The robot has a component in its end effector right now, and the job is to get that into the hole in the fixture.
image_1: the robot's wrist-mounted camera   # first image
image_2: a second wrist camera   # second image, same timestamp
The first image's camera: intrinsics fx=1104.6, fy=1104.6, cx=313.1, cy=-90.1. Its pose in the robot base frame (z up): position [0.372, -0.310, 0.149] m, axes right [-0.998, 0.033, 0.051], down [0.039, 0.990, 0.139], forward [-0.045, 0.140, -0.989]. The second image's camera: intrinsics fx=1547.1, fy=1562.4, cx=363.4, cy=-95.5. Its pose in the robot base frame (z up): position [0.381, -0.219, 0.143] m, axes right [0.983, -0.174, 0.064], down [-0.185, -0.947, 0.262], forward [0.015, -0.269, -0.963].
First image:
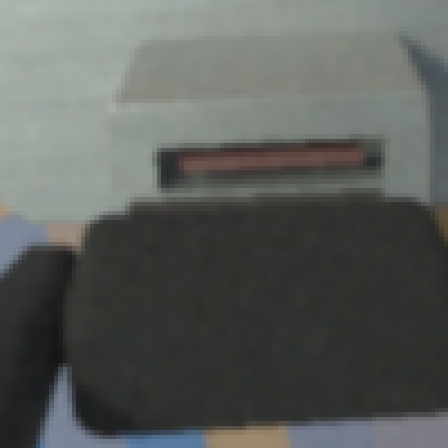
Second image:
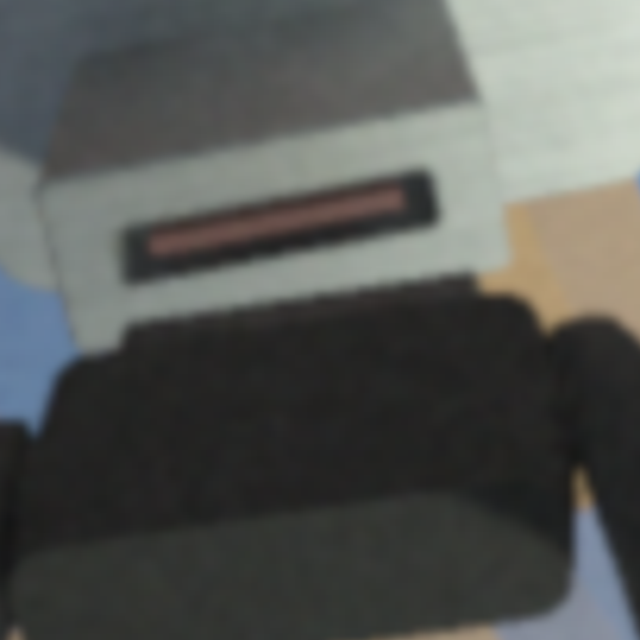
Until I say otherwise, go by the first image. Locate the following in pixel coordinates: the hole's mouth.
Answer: (273, 164)

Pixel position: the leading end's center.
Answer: (257, 214)

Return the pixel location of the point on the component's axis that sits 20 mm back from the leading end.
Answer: (270, 337)

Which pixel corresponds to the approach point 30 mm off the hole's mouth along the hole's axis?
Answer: (279, 313)

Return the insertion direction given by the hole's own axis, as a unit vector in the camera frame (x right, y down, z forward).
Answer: [-0.05, -0.14, 0.99]

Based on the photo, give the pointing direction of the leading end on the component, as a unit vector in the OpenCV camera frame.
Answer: [-0.10, -0.16, 0.98]

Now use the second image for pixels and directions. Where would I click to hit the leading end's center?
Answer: (304, 323)

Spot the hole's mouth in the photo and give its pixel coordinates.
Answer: (276, 228)

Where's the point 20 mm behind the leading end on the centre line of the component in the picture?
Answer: (295, 524)

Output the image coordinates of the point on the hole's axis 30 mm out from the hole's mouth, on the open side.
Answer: (282, 494)

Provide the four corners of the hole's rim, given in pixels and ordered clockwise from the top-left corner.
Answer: (107, 229), (432, 166), (443, 226), (122, 289)

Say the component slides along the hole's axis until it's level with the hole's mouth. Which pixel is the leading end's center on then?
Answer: (299, 228)

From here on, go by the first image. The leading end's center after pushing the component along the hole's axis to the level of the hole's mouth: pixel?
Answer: (257, 161)

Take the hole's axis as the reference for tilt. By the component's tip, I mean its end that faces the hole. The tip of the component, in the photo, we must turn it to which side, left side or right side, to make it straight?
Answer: right

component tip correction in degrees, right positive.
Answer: 2.6

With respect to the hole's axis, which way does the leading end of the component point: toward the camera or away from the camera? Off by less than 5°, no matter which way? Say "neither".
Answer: neither

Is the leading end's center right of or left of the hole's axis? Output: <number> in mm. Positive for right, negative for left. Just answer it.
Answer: -1.6
